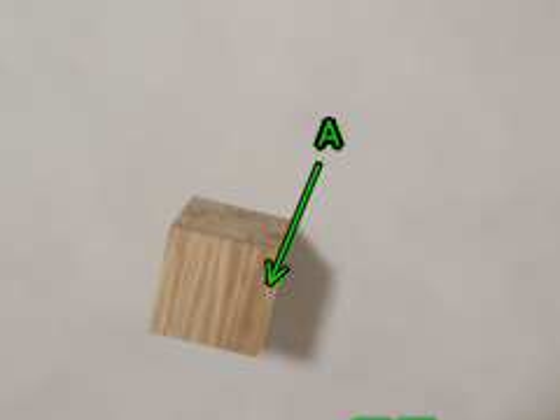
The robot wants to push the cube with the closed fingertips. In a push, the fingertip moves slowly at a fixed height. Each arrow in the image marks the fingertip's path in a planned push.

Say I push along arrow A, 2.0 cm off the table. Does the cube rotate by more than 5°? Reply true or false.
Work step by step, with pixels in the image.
The push goes from (318, 164) to (270, 282).
In the image, it goes mostly down.
The center of mass is at (224, 272).
The push's line passes right of the center of mass.
Pushing down, right of the center of mass, turns it clockwise.
Answer: true
